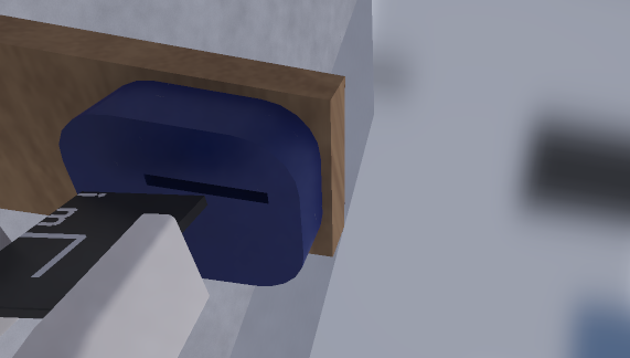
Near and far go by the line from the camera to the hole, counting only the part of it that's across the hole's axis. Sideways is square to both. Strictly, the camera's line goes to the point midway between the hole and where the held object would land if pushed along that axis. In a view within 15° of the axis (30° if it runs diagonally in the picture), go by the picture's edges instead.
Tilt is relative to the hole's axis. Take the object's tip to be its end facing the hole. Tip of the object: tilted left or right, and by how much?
Right by 3°
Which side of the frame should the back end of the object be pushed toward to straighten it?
Right
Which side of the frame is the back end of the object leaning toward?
Left
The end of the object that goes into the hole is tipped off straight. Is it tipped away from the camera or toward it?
away
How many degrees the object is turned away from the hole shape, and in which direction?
8° counterclockwise
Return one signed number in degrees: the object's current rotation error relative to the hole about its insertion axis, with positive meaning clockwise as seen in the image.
-8
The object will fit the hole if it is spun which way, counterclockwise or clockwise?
clockwise
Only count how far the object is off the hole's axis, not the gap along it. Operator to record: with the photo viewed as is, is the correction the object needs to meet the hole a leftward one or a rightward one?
Rightward
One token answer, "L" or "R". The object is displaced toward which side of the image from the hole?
L
